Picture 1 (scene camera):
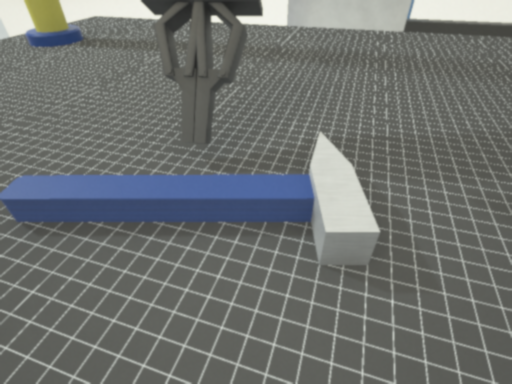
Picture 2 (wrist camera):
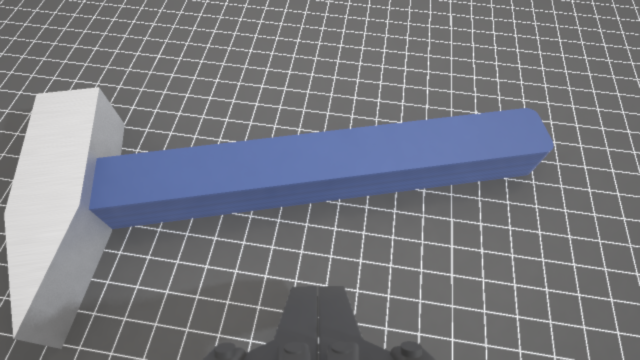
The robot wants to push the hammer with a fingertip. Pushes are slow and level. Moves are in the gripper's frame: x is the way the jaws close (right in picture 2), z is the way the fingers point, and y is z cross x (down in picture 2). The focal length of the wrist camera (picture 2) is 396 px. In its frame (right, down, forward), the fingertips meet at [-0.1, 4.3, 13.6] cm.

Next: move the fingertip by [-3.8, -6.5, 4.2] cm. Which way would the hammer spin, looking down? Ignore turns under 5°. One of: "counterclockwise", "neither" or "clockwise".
counterclockwise
